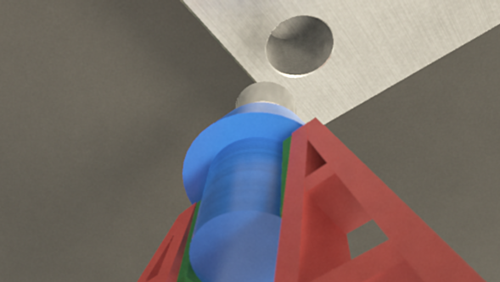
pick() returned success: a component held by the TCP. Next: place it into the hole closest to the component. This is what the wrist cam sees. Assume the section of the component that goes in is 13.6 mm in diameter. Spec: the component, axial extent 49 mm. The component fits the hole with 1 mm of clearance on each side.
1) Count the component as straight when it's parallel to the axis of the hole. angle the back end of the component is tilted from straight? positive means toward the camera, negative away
+15°
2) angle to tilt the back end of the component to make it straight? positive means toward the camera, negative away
-15°
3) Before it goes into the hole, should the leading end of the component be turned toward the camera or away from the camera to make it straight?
toward
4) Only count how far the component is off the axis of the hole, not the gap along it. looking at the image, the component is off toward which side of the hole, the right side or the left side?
the left side
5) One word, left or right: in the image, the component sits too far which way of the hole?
left
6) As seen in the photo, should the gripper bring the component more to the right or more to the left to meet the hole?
It should bring it more to the right.
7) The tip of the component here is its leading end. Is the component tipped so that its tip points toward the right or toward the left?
Its tip points toward the right.
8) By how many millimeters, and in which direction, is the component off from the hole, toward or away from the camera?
4.7 mm away from the camera
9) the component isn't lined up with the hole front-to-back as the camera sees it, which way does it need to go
forward, toward the camera
